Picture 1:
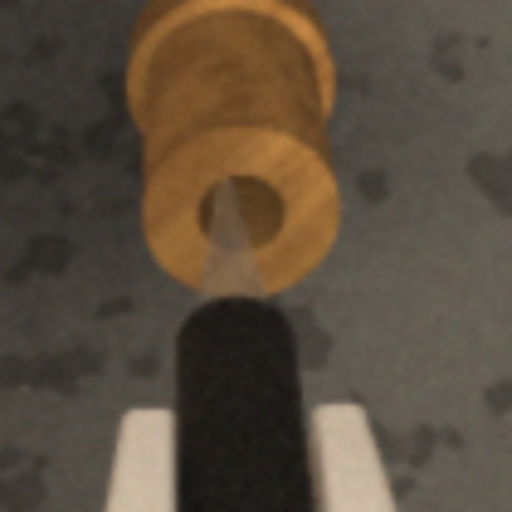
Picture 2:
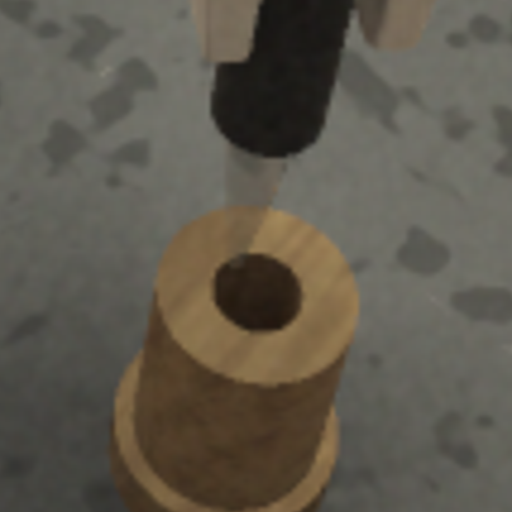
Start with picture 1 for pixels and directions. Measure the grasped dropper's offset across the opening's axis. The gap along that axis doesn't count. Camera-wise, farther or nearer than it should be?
Nearer
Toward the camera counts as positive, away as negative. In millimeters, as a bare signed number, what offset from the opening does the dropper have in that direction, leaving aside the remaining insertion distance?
4
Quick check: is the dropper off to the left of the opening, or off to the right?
It's off to the left.
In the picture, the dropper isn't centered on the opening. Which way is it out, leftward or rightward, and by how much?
Leftward, 1 mm
